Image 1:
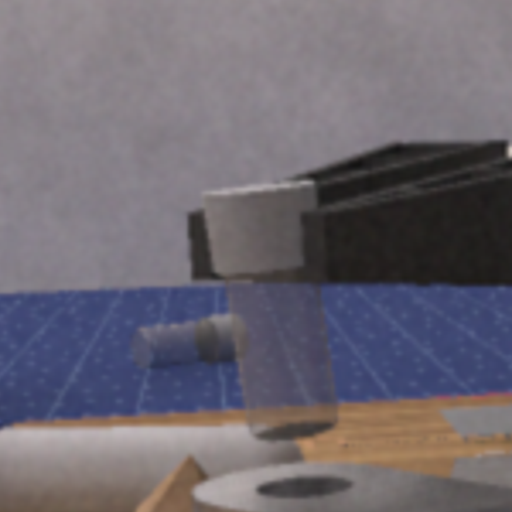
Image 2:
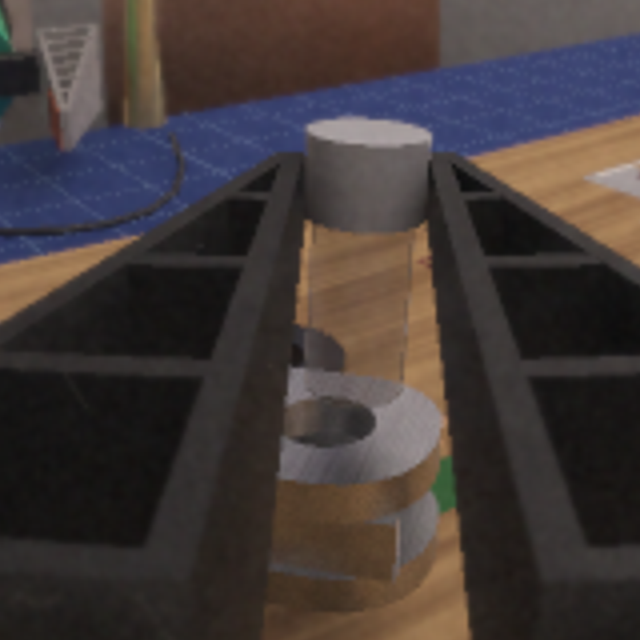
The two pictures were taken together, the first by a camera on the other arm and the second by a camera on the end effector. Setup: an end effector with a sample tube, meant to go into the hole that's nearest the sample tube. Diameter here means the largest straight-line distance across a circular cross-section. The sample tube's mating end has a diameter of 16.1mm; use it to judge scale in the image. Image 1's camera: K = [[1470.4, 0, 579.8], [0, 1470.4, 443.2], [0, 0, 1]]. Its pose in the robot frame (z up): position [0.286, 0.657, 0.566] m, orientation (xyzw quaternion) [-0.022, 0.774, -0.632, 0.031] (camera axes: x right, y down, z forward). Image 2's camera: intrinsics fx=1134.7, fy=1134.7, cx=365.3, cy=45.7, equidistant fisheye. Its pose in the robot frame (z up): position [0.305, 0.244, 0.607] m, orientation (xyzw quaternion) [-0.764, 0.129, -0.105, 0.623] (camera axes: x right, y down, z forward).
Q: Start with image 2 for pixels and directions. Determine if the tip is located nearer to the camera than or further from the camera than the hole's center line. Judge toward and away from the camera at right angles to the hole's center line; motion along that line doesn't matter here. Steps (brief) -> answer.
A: Image 2: tip at [353, 390], hole at [326, 421]
Image 1: tip at [295, 431], hole at [304, 486]
Let g be the gap along the axis, d the offset away from image 2's camera, and s the offset to the right in image 2
s ≈ 4.6 mm
In image 2 it looks 5.1 mm out along the axis: 0.86 g + 0.51 d - 0.01 s = 5.1
In image 1 it looks 10.2 mm out along the axis: 0.98 g - 0.19 d + 0.12 s = 10.2
Solving: g = 8.9 mm, d = -4.9 mm
Final answer: Nearer
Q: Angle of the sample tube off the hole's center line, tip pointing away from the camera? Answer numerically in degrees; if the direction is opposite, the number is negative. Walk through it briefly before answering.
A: If it were straight, the sample tube would be seen about 61° from end-on
It's seen about 65° from end-on
Its back end leans 65 - 61 = 4° further from the camera, so its tip points nearer to the camera
Final answer: -4
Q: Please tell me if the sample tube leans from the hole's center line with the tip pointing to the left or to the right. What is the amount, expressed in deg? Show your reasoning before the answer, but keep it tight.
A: Tip at [353, 390]
30 mm back along its center line: [363, 216]
If it were straight, that would be at [352, 220]
The difference has a component of 11.5 px to the right
At about 6.43 px/mm, that's 11.5 / 6.43 = 1.8 mm
Its back end leans asin(1.8 / 30) = 3° that way, so its tip points to the left
Final answer: 3° left
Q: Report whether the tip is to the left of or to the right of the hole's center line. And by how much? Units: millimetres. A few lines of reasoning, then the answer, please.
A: Tip at [353, 390], hole at [326, 421]
Gap along the axis ≈ 8.9 mm
Pushed straight in, it lands at [353, 436]
Its miss has a component of 27.3 px to the right
Scale that way ≈ 5.92 px/mm
Offset = 27.3 / 5.92 = 4.6 mm
Final answer: 4.6 mm right
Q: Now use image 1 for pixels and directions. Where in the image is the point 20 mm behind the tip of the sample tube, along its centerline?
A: [278, 322]
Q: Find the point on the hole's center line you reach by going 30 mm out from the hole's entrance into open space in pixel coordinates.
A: [294, 319]
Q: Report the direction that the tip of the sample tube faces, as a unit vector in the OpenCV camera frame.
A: [0.10, 0.97, 0.24]
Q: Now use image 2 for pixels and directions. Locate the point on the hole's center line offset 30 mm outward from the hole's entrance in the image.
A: [323, 261]
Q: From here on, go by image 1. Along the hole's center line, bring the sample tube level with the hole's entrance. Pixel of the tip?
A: [297, 478]
